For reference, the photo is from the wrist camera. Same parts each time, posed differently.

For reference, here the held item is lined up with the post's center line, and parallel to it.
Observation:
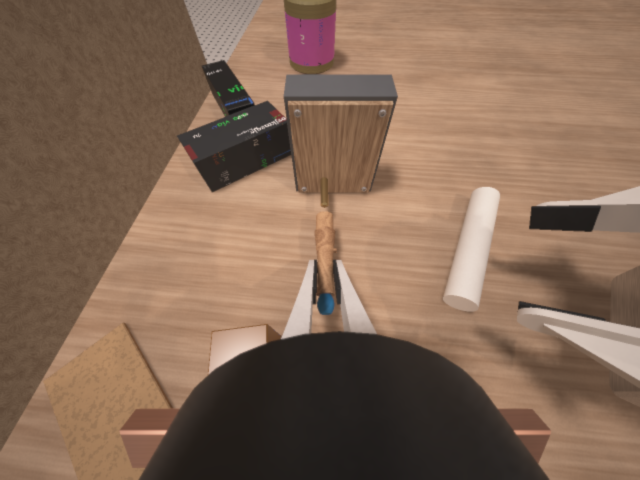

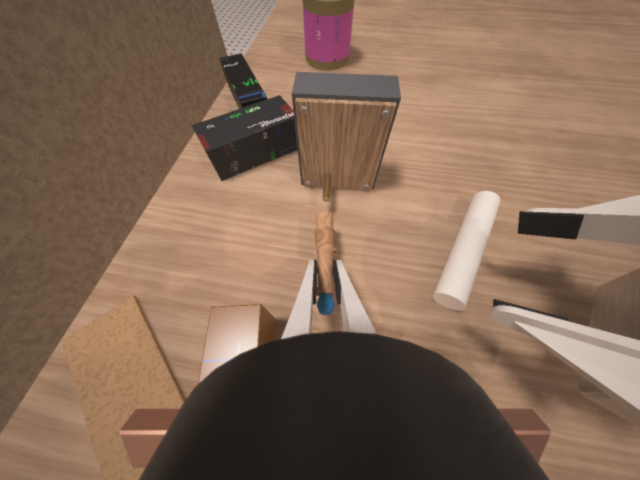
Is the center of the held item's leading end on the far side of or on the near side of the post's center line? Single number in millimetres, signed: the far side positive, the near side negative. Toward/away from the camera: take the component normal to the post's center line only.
-4
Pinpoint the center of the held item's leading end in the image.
(324, 216)
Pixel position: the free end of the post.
(326, 200)

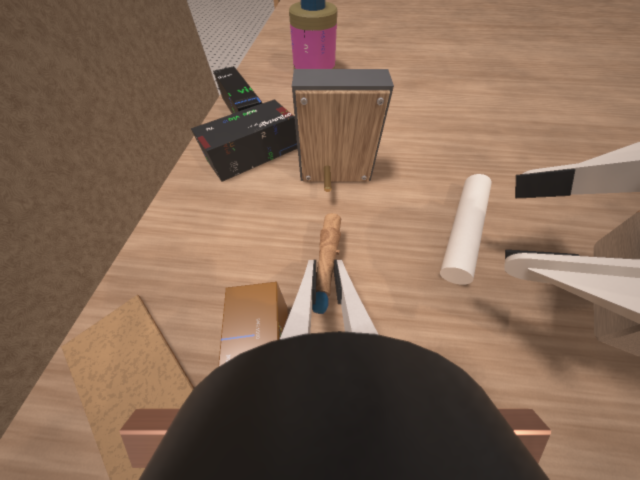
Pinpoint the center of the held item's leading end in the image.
(333, 218)
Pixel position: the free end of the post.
(327, 190)
